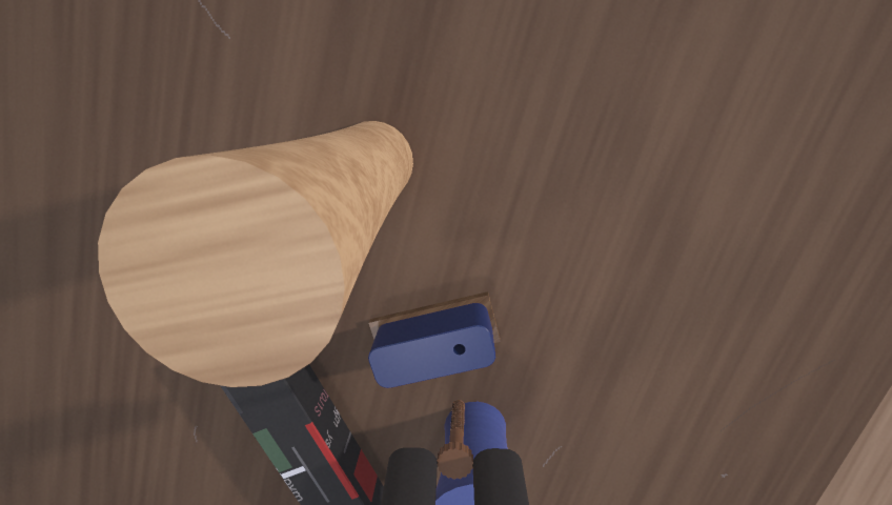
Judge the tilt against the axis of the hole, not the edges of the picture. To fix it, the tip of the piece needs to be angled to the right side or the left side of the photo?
It needs to be angled to the left side.
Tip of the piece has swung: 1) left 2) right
2
